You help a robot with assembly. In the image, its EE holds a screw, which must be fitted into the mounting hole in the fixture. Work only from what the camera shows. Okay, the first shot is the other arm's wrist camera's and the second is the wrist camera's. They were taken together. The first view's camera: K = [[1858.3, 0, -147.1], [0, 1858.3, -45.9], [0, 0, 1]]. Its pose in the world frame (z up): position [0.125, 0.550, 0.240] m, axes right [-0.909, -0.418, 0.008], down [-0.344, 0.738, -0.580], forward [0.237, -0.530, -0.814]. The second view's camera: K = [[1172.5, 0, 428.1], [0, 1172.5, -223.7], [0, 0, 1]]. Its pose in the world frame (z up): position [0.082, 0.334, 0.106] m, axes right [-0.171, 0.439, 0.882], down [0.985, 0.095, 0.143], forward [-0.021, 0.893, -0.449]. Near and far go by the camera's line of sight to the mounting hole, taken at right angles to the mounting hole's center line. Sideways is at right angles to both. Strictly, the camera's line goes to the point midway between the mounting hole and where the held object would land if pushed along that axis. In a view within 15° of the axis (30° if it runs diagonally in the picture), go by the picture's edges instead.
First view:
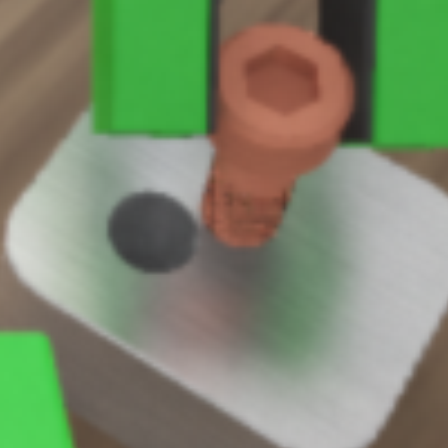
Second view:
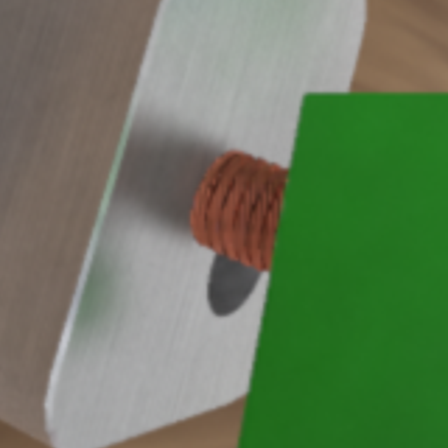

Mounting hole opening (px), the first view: (153, 231)
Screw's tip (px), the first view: (240, 212)
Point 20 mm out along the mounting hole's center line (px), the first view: (177, 149)
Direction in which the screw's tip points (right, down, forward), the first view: [0.03, 0.57, 0.82]
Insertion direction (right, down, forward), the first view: [-0.01, 0.58, 0.81]
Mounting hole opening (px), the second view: (240, 262)
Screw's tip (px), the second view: (218, 196)
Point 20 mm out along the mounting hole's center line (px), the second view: (404, 329)
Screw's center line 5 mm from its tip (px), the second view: (259, 212)
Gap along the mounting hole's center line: 0 mm
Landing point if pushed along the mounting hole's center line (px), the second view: (216, 195)
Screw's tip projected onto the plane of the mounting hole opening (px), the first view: (240, 213)

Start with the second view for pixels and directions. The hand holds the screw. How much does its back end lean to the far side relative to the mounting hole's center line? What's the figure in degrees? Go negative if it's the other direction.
2

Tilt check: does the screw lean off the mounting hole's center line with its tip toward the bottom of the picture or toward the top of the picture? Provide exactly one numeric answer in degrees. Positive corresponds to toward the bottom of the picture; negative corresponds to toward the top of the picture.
-1

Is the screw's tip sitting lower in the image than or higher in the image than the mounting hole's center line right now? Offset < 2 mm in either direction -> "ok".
Higher

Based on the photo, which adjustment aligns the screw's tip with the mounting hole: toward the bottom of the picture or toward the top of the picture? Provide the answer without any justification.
Down

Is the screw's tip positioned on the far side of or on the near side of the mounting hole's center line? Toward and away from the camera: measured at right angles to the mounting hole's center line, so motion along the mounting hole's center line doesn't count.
Near side

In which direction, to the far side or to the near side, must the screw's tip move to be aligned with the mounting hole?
Far side

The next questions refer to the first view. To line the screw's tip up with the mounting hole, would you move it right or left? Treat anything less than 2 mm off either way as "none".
Left

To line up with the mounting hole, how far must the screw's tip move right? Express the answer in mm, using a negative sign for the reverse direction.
-9
